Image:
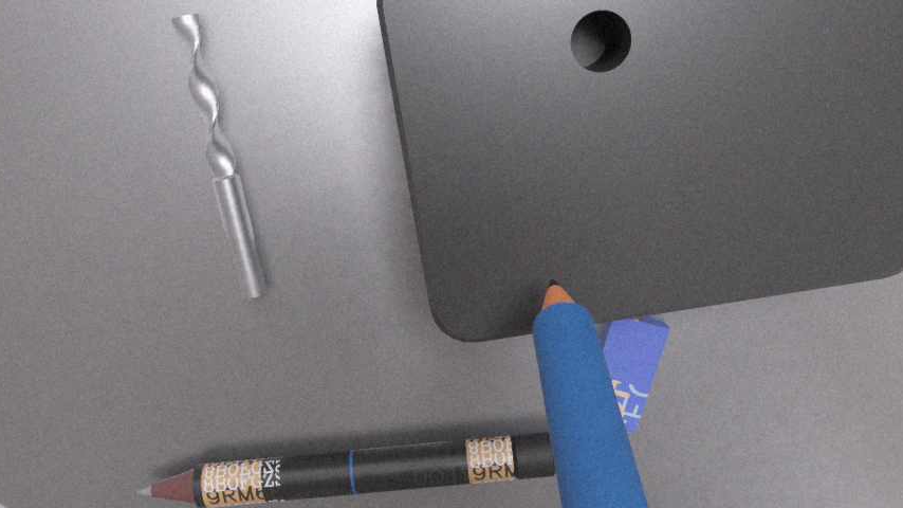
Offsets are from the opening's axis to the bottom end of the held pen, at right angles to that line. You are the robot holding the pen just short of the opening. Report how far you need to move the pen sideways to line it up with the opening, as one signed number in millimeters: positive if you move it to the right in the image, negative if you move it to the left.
+8.8 mm
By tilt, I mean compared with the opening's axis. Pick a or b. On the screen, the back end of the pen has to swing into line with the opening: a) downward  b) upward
b
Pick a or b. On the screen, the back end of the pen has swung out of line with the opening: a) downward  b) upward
a
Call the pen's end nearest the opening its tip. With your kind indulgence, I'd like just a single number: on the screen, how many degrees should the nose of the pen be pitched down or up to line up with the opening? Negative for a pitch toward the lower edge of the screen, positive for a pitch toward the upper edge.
-12°
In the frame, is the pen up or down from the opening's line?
It's down from the line in the frame.
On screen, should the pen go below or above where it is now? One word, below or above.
above
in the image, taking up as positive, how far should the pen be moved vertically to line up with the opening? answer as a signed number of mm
+42.6 mm
